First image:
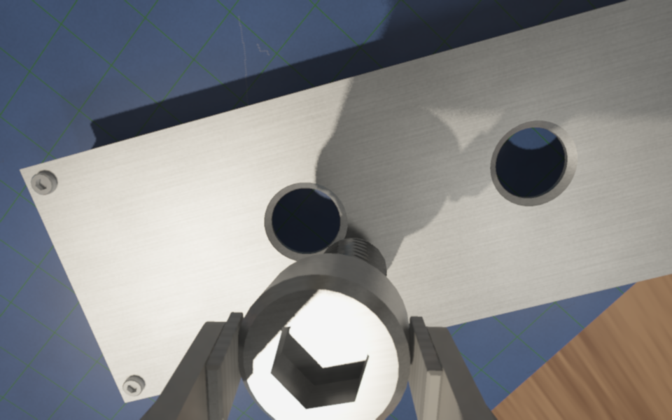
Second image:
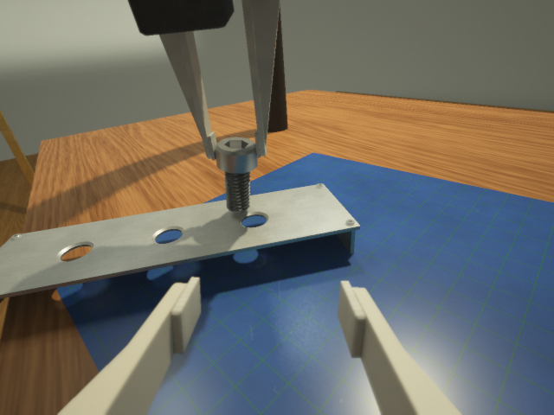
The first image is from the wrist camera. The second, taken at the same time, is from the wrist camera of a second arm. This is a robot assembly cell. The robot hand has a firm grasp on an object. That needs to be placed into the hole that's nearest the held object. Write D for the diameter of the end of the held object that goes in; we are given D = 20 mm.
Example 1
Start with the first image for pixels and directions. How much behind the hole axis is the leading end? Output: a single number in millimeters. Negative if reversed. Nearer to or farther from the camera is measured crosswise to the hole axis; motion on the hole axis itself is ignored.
12
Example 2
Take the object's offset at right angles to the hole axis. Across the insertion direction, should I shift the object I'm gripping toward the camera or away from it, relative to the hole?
I should shift it toward the camera.
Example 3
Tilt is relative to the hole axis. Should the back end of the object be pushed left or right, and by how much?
Right, 8°
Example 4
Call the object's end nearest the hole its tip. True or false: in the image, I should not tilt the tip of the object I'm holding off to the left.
False
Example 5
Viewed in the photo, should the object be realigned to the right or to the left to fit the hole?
Left
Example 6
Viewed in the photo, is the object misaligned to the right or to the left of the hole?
Right
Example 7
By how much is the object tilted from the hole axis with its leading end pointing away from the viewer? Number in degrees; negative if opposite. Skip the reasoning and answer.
5
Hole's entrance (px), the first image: (305, 223)
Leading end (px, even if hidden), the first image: (353, 269)
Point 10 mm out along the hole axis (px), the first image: (303, 233)
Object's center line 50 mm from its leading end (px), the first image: (324, 350)
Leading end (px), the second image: (238, 206)
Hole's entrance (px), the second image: (253, 219)
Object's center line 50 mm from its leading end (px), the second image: (236, 150)
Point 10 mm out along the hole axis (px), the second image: (252, 208)
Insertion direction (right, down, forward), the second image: [0.08, 0.86, 0.50]
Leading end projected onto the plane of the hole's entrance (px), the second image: (239, 212)
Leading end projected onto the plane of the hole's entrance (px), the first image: (352, 262)
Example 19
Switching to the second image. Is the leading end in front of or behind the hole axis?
Behind
